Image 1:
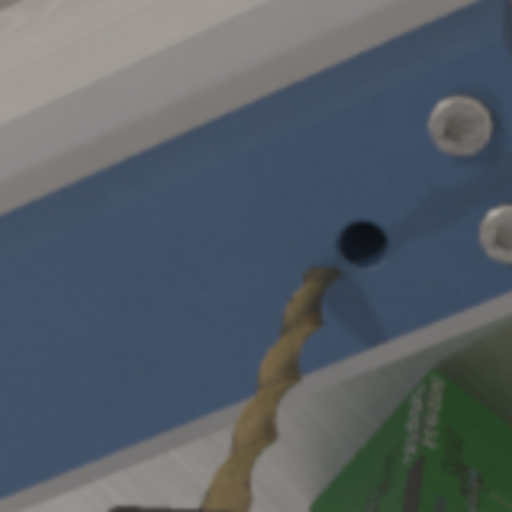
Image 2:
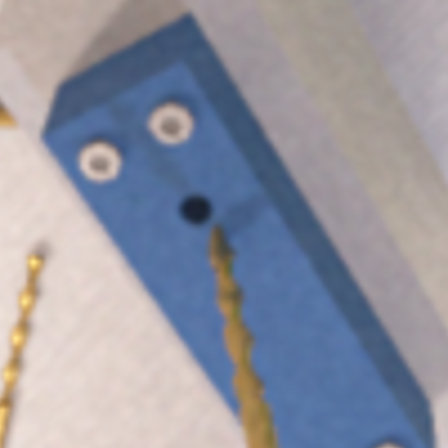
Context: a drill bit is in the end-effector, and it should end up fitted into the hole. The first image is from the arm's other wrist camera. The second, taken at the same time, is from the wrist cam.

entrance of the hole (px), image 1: (363, 245)
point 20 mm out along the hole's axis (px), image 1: (342, 341)
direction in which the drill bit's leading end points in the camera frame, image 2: [-0.15, -0.64, 0.76]
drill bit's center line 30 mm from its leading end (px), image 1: (235, 483)
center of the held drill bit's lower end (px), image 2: (218, 235)

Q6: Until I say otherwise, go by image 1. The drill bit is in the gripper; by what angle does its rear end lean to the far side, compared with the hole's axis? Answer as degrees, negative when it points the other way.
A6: 10

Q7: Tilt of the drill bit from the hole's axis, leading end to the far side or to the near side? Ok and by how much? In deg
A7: near side, 10°
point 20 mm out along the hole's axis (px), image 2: (185, 297)

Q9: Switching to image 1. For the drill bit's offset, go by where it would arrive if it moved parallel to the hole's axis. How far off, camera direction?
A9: 3.0 mm too far from the camera.
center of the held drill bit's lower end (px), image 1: (322, 274)
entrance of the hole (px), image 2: (196, 211)
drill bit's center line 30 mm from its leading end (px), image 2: (252, 397)
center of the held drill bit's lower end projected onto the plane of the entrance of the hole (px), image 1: (322, 272)
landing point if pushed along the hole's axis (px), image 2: (219, 234)

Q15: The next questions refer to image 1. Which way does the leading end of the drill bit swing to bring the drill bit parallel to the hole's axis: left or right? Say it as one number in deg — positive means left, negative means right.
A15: 5

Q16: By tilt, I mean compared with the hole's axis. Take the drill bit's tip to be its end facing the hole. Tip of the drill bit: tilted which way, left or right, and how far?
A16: 5° to the right
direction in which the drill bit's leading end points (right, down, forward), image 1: [0.25, -0.55, 0.80]
